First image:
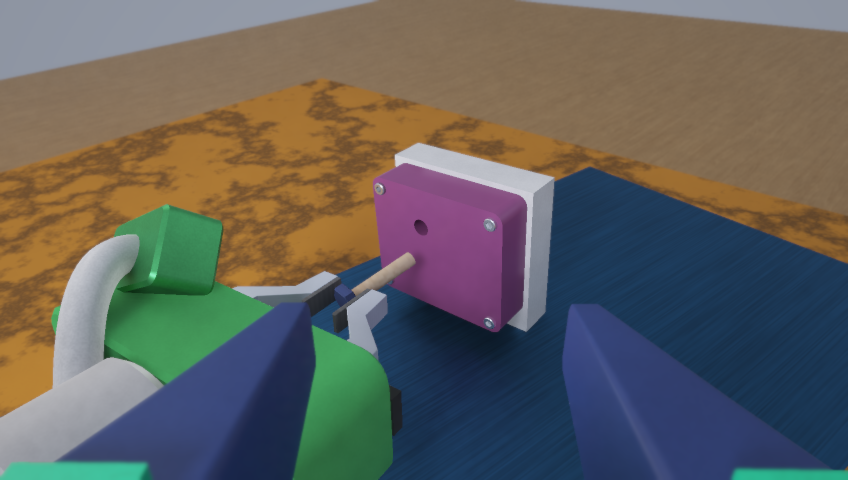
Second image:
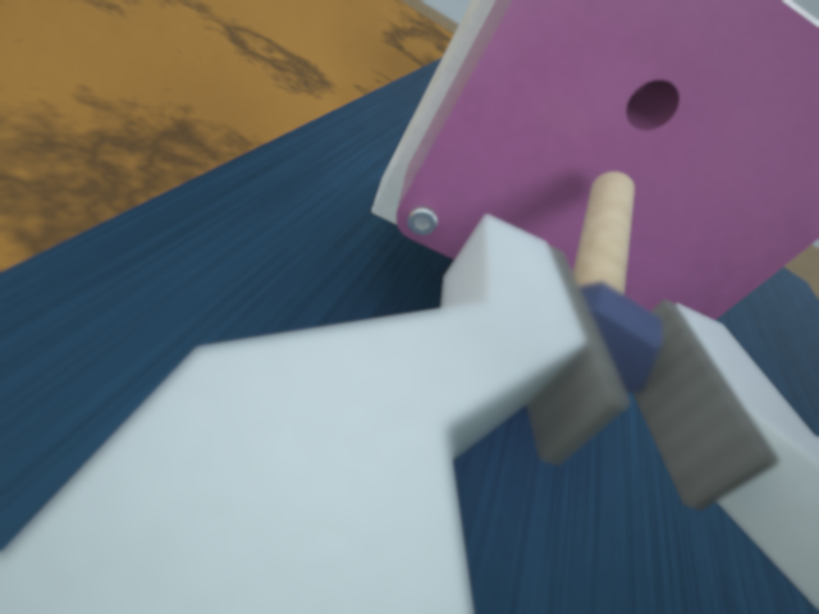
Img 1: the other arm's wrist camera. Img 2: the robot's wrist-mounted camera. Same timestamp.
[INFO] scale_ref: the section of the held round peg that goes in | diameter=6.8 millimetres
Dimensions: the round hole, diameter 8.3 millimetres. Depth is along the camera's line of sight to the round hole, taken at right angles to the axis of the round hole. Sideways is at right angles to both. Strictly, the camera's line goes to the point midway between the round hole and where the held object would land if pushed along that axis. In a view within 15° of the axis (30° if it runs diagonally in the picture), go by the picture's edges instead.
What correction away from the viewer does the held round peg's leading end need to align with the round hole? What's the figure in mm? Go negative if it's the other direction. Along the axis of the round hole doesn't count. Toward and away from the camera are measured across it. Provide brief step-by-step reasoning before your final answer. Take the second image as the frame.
The second image: tip at (612, 190), round hole at (652, 105)
The first image: tip at (410, 258), round hole at (420, 227)
Let g be the gap along the axis, d the offset away from the second image's camera, and s the offset to the right in the second image
s ≈ -11.4 mm
In the second image it looks 6.9 mm out along the axis: 0.43 g + 0.89 d + 0.12 s = 6.9
In the first image it looks 11.9 mm out along the axis: 0.76 g - 0.28 d - 0.59 s = 11.9
Solving: g = 8.7 mm, d = 5.1 mm
=> -5.1

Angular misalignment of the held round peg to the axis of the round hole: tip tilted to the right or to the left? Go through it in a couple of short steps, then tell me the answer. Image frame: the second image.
Tip at (612, 190)
30 mm back along its center line: (593, 306)
If it were straight, that would be at (662, 304)
The difference has a component of 60.3 px to the left
At about 8.45 px/mm, that's 60.3 / 8.45 = 7.1 mm
Its rear end leans asin(7.1 / 30) = 14° that way, so its tip points to the right
=> right

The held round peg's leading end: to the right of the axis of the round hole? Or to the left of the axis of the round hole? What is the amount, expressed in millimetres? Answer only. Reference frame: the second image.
left, 11.4 mm

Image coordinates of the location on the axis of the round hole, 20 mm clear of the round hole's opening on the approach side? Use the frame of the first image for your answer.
(392, 246)

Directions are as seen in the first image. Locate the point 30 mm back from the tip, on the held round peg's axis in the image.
(359, 293)

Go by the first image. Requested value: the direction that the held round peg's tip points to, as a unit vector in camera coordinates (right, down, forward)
[0.75, -0.51, 0.43]

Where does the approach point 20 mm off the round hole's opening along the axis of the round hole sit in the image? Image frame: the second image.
(691, 155)

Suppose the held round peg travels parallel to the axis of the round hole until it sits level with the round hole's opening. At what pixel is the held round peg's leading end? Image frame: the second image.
(602, 167)

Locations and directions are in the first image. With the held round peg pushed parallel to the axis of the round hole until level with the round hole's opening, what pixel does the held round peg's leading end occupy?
(422, 250)

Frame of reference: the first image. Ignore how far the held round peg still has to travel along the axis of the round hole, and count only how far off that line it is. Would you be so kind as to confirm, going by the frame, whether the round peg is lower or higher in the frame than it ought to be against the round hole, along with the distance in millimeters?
Lower, 9.3 mm

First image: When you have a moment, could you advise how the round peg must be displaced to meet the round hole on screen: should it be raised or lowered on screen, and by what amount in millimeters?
Raised, 9.3 mm
